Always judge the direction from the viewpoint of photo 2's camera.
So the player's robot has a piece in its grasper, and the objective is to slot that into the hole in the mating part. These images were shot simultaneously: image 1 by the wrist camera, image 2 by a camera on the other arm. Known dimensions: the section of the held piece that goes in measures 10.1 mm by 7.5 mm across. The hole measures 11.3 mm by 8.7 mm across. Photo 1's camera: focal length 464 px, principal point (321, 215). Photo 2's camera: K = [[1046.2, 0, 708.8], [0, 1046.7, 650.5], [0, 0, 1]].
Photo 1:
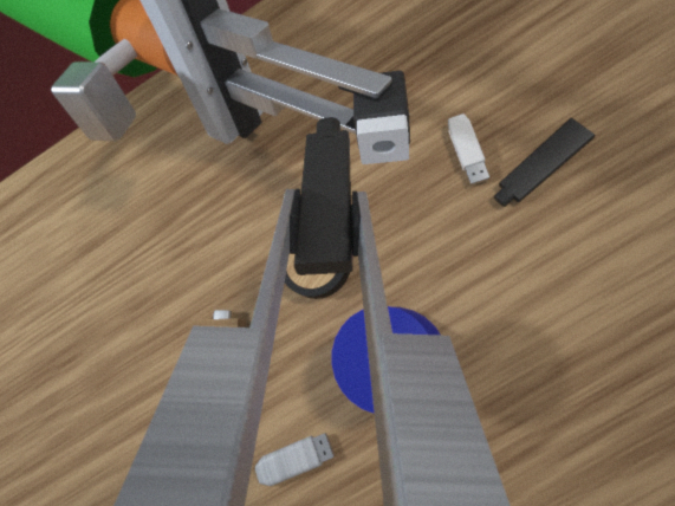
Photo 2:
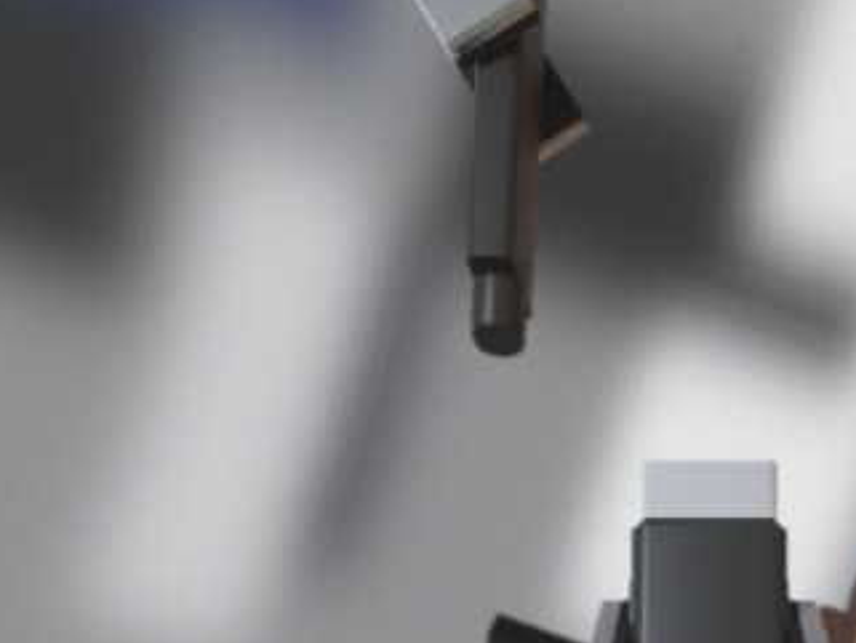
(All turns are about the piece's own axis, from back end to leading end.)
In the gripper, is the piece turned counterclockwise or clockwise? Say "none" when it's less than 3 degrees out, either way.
Clockwise
